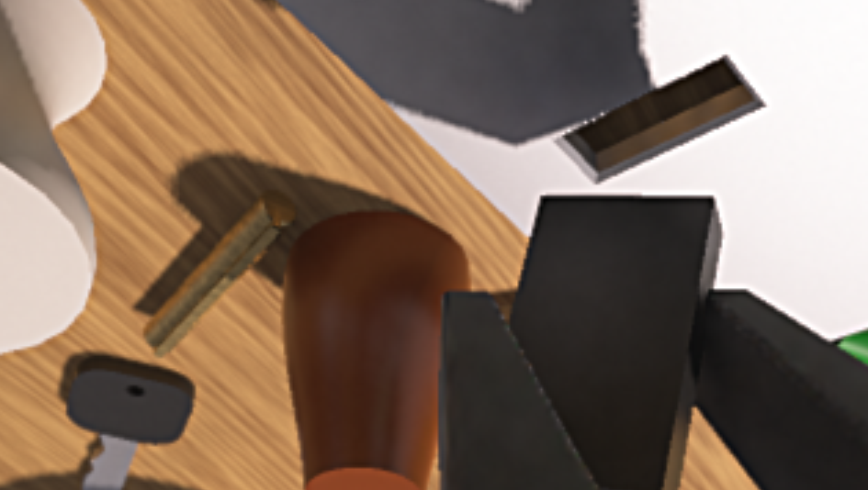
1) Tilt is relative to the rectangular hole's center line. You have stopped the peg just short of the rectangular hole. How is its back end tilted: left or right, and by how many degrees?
Left, 14°
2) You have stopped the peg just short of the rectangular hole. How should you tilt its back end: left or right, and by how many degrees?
Right, 14°
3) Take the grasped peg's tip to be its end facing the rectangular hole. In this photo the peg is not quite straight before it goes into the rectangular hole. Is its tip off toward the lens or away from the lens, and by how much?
Toward the lens, 5°
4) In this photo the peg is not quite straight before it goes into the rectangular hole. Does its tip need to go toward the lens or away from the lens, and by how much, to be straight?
Away from the lens, 5°
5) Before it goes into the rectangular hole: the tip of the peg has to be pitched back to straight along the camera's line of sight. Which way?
Away from the lens
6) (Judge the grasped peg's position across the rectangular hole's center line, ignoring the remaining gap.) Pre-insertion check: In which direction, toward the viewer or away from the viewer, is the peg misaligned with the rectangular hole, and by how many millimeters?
Away from the viewer, 2 mm
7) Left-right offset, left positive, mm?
4 mm
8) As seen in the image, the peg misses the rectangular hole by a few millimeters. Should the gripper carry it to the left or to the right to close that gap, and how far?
To the right, 4 mm
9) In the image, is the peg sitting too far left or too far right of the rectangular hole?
Left
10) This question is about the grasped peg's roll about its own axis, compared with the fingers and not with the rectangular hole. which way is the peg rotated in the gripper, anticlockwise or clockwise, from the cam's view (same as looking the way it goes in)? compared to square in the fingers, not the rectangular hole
anticlockwise
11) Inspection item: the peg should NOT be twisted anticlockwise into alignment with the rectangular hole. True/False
False
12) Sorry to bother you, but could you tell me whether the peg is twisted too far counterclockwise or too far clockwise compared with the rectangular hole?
Clockwise
